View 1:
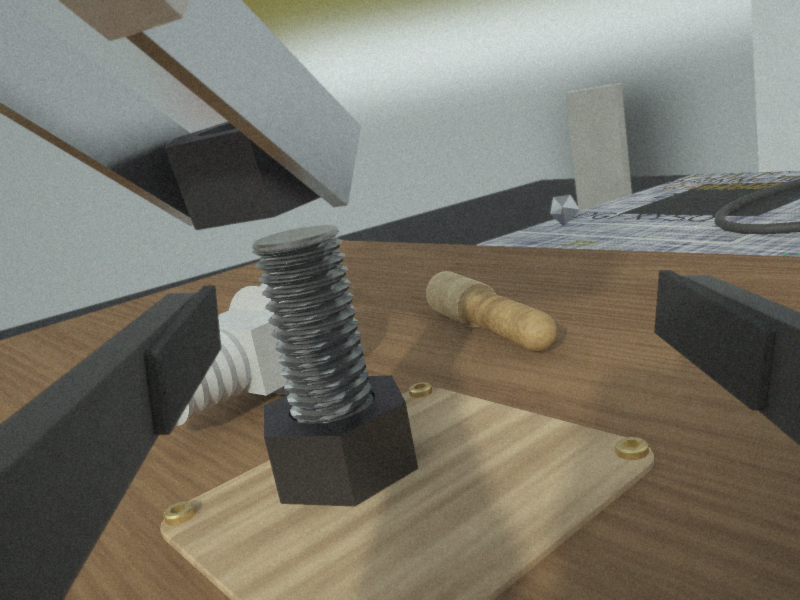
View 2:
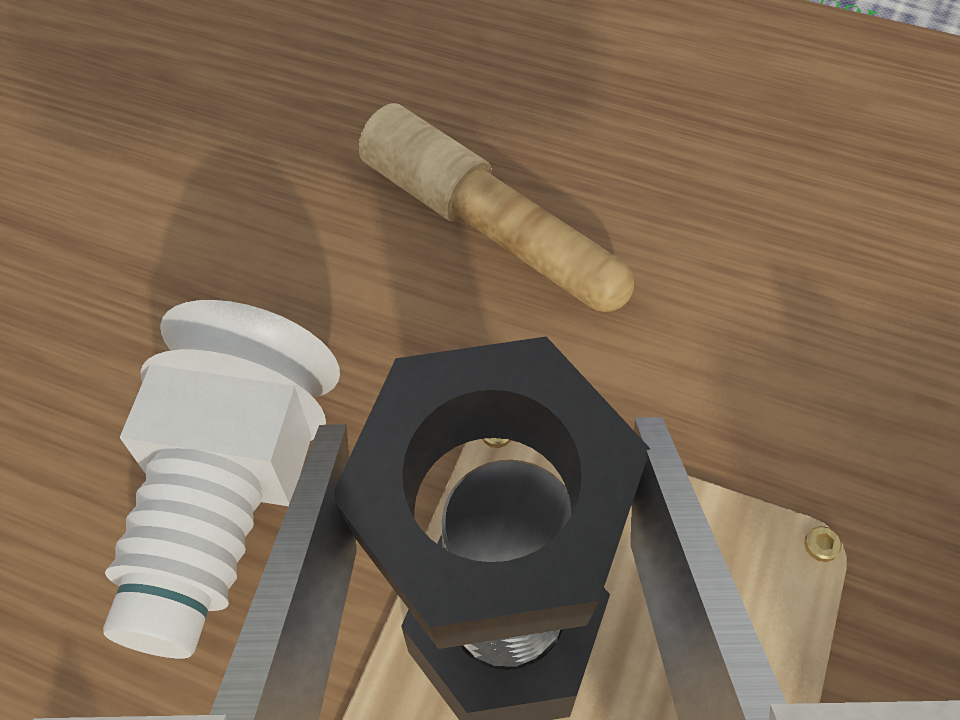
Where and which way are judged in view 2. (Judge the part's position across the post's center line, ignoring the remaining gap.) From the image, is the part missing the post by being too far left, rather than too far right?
Yes
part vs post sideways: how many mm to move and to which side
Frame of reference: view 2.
2.4 mm, right
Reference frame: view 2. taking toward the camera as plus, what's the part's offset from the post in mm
+2.4 mm
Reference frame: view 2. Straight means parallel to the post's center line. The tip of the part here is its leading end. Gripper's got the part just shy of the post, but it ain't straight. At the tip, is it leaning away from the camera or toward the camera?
Away
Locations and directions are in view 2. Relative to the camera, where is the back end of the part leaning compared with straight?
Toward the camera
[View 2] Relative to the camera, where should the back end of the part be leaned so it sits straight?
Away from the camera
